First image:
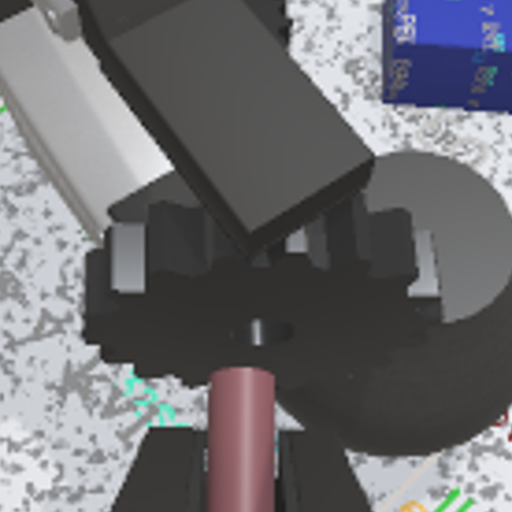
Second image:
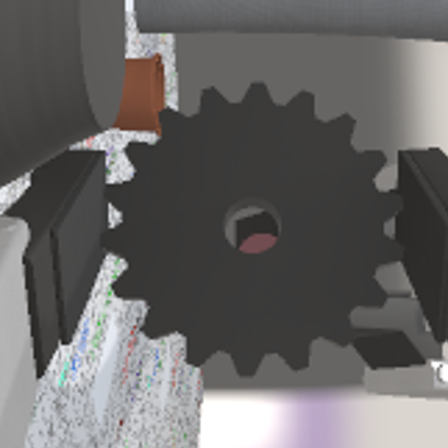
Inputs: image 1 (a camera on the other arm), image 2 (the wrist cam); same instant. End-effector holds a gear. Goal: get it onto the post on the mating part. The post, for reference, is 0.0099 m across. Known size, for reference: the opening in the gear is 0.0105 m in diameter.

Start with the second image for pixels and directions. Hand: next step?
Swing the gear's tail end 2.8° up in the image, pivoting on its leading end. Shift the gear 2.2 mm right and 3.3 mm down in the image. Then push it straight on.
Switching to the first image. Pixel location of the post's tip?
(241, 378)
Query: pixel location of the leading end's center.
(263, 333)
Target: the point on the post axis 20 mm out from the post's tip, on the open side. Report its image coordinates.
(242, 259)
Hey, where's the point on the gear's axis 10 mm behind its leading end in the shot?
(260, 275)
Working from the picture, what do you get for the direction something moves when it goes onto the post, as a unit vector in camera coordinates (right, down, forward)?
[-0.01, 0.83, -0.55]
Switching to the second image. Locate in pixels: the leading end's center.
(252, 233)
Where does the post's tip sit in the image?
(262, 256)
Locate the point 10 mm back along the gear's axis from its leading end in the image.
(252, 225)
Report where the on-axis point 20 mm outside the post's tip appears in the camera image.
(264, 238)
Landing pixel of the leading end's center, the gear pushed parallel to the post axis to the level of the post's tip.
(252, 240)
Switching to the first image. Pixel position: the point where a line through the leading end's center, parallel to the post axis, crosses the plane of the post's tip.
(263, 383)
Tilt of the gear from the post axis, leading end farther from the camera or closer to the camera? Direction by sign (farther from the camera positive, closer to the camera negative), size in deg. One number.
0.0
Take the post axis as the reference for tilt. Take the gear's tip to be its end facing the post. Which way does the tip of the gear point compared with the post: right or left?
Right
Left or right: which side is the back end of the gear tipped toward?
Left
